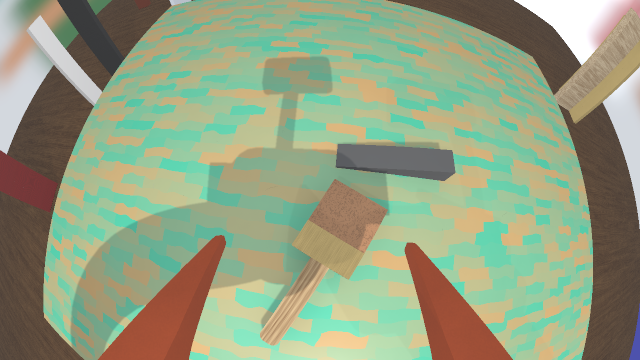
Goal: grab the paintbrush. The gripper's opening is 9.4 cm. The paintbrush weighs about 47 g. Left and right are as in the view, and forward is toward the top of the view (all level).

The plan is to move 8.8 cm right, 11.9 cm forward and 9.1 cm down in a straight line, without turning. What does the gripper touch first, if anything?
The plastic wedge
